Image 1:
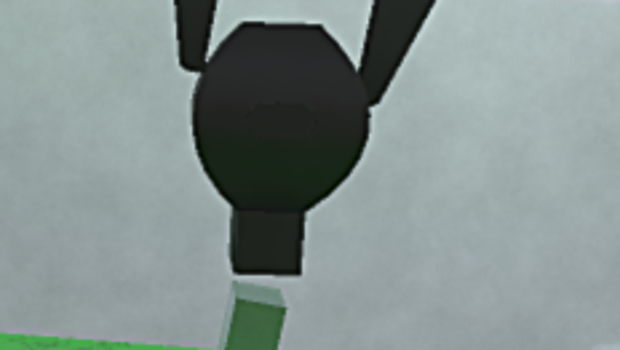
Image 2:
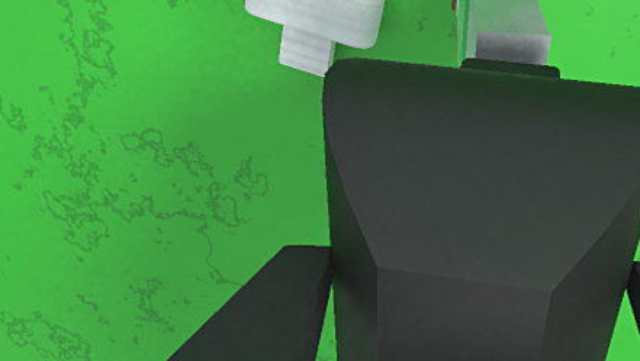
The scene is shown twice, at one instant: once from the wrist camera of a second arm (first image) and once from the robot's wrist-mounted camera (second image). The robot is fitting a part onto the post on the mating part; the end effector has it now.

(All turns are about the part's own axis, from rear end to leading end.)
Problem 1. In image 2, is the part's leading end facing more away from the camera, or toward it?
away
